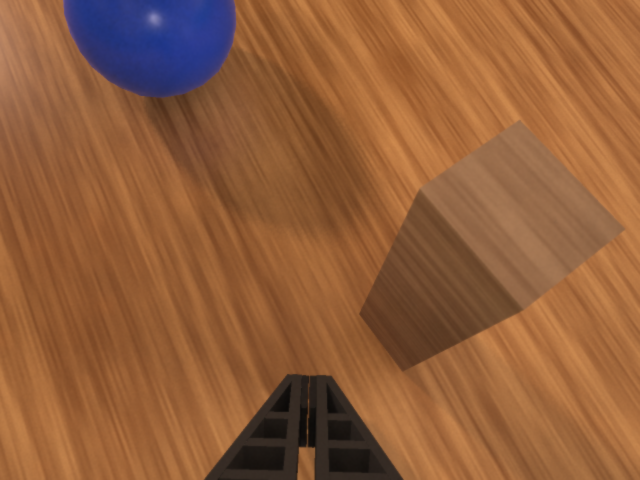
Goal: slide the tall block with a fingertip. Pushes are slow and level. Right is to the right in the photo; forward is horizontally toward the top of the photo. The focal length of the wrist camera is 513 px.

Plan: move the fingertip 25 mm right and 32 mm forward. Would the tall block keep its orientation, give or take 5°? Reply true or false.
false

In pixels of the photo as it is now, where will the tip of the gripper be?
[382, 299]

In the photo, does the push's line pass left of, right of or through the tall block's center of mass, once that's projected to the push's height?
Left of it

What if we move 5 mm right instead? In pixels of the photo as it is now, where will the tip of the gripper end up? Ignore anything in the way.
[323, 394]
